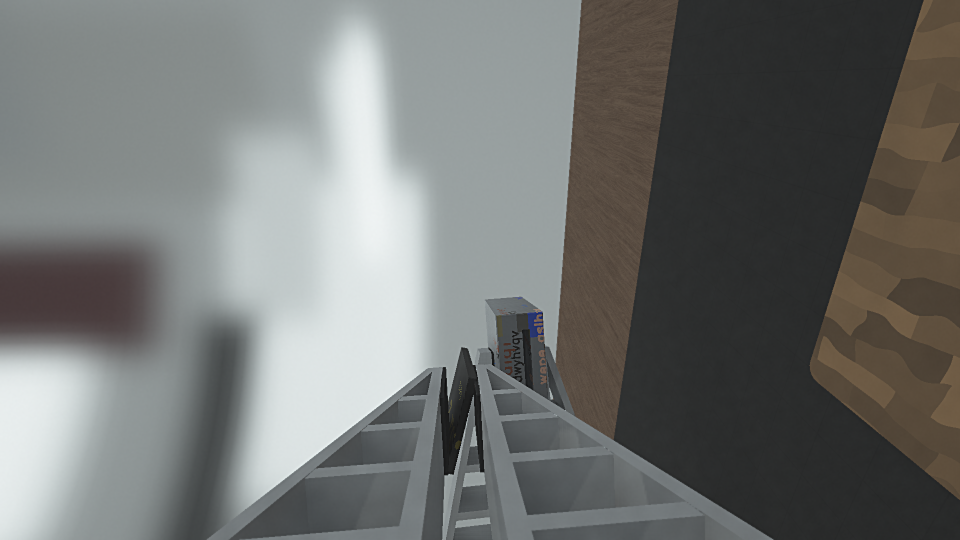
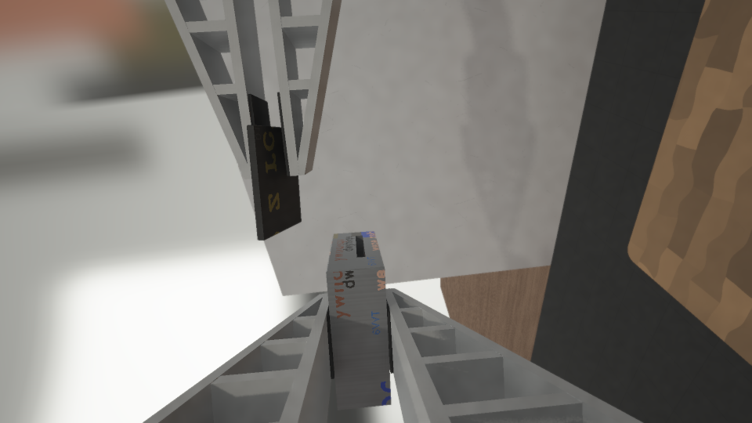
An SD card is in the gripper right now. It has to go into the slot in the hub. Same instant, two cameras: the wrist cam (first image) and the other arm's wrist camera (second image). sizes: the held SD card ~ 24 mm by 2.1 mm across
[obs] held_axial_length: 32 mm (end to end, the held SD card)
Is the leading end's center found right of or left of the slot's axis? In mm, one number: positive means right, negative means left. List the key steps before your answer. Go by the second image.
Leading end at (281, 230), slot at (359, 245)
Gap along the axis ≈ 7.3 mm
Pushed straight in, it lands at (284, 252)
Its miss has a component of 76.1 px left
Scale that way ≈ 3.1 px/mm
Offset = 76.1 / 3.1 = 24.5 mm
Final answer: -24.5
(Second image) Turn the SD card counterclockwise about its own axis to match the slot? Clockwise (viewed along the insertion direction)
yes
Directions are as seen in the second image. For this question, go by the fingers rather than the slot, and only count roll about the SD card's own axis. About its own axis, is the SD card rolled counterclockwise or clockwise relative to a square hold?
clockwise
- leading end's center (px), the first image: (455, 384)
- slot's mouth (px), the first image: (528, 365)
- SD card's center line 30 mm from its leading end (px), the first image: (460, 423)
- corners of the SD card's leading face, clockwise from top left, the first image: (461, 346), (467, 348), (449, 422), (443, 420)
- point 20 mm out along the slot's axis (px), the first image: (540, 385)
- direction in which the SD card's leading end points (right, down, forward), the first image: [-0.10, -0.05, 0.99]
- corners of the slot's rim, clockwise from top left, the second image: (355, 235), (362, 235), (365, 256), (356, 257)
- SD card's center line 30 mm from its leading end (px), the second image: (274, 133)
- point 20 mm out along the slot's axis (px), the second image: (356, 185)
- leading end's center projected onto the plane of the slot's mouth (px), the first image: (455, 377)
